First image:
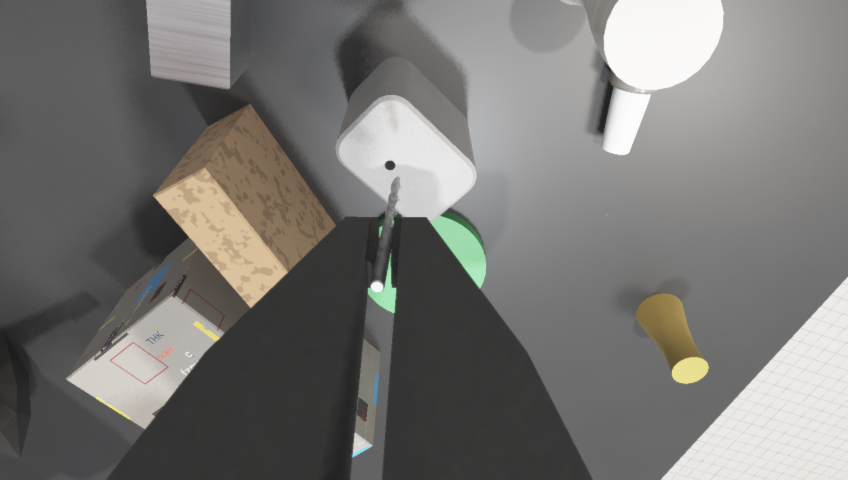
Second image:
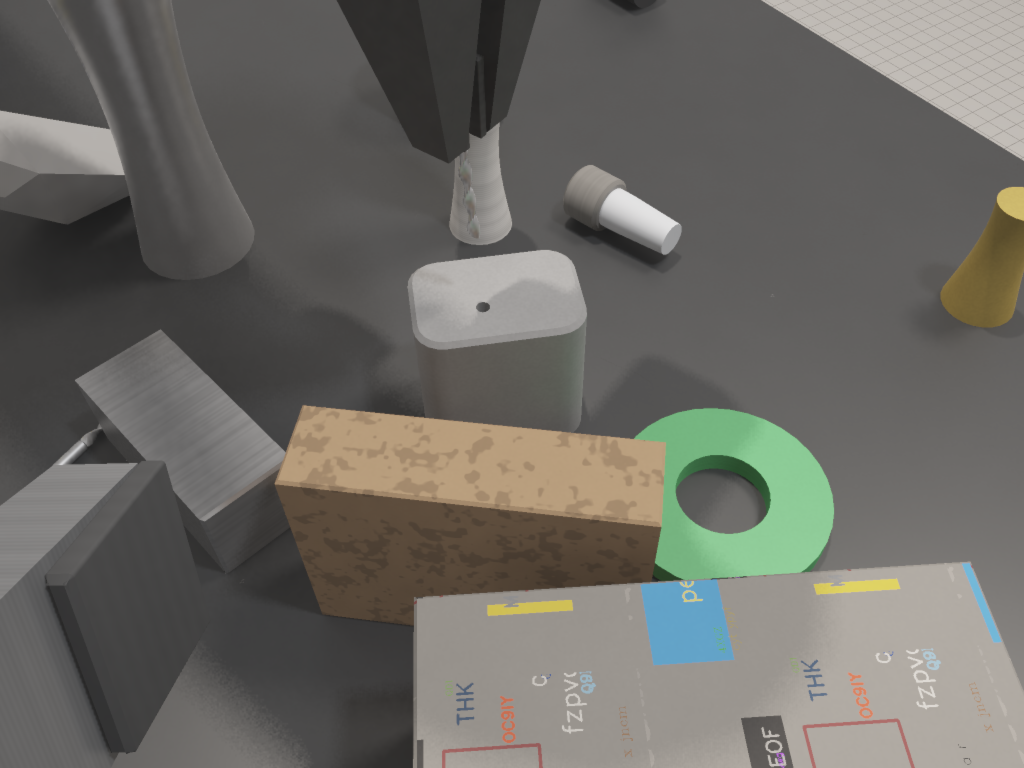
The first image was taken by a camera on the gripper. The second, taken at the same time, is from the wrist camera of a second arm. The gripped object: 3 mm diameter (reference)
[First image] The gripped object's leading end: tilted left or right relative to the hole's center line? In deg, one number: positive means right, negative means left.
3

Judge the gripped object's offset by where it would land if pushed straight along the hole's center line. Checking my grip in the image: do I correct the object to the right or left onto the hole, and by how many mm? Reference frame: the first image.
Left, 2.5 mm

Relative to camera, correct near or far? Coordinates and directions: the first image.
Far

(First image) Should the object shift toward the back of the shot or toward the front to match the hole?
Toward the back

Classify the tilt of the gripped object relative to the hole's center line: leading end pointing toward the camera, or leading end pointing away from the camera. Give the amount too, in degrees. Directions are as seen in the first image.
2° away
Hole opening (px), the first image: [390, 165]
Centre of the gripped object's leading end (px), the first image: [397, 181]
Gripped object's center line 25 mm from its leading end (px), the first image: [389, 224]
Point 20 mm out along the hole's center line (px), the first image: [386, 197]
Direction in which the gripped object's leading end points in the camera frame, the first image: [0.04, -0.49, 0.87]
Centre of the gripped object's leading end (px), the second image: [474, 235]
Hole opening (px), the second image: [483, 307]
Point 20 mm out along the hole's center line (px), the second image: [479, 241]
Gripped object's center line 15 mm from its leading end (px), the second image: [466, 180]
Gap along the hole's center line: 17.8 mm
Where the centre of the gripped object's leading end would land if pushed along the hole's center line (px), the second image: [478, 293]
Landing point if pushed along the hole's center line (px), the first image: [399, 154]
